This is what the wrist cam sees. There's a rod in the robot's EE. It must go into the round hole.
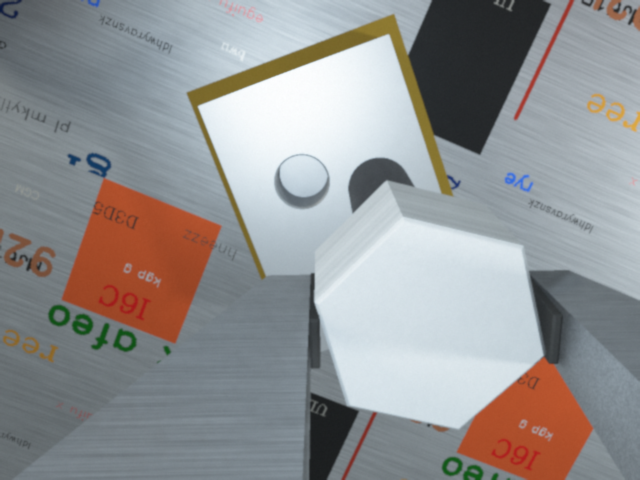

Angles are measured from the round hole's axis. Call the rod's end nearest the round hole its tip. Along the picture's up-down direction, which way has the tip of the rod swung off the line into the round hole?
Upward
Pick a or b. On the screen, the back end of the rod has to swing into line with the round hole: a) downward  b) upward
b
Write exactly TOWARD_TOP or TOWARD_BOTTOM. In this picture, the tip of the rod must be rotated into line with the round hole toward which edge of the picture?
TOWARD_BOTTOM
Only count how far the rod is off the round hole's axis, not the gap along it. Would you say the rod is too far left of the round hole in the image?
No
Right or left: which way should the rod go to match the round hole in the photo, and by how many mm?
Left, 20.7 mm
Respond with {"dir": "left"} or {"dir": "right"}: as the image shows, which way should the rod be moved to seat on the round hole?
{"dir": "left"}
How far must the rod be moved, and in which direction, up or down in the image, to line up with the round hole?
3.8 mm down
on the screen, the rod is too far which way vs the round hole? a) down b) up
b
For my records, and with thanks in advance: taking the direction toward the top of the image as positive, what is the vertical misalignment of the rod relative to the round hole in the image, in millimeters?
+3.8 mm
